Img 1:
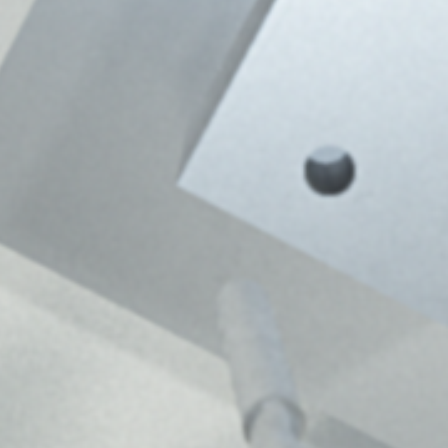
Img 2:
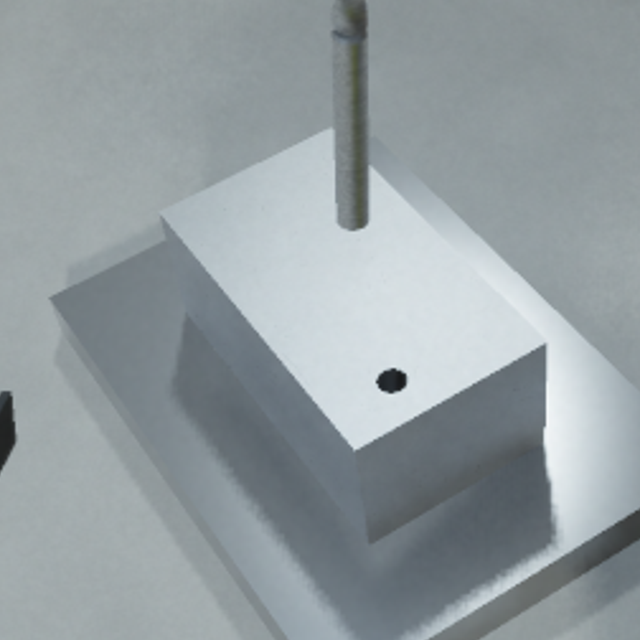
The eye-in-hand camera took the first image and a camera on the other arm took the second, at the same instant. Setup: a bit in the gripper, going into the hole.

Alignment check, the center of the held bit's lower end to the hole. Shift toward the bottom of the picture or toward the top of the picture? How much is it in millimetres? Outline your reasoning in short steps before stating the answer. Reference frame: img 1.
Leading end at (242, 303), hole at (329, 171)
Gap along the axis ≈ 39.8 mm
Pushed straight in, it lands at (246, 188)
Its miss has a component of 16.6 px toward the bottom of the picture
Scale that way ≈ 11.01 px/mm
Offset = 16.6 / 11.01 = 1.5 mm
=> Up, 1.5 mm

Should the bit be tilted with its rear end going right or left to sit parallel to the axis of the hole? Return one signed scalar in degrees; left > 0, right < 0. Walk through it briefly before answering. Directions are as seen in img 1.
Leading end at (242, 303)
30 mm back along its center line: (278, 443)
If it were straight, that would be at (237, 426)
The difference has a component of 40.9 px right
At about 16.01 px/mm, that's 40.9 / 16.01 = 2.6 mm
Its rear end leans asin(2.6 / 30) = 5° that way, so its leading end points left
=> +5

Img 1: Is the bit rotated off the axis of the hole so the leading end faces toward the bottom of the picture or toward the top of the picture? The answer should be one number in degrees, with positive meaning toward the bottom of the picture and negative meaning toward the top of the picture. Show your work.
Leading end at (242, 303)
30 mm back along its center line: (278, 443)
If it were straight, that would be at (237, 426)
The difference has a component of 17.7 px toward the bottom of the picture
At about 15.26 px/mm, that's 17.7 / 15.26 = 1.2 mm
Its rear end leans asin(1.2 / 30) = 2° that way, so its leading end points toward the top of the picture
=> -2

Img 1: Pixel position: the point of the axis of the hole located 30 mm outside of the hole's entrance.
(338, 251)

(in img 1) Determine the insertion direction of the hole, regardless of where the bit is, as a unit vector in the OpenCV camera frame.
[-0.02, -0.25, 0.97]

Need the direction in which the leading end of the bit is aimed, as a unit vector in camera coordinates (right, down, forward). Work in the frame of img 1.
[-0.11, -0.29, 0.95]

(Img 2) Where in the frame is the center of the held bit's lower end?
(353, 222)

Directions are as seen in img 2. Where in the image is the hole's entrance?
(392, 380)

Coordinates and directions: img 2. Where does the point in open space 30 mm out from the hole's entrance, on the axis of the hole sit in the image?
(376, 236)

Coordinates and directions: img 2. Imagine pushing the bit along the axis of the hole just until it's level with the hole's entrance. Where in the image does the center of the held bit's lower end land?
(377, 420)
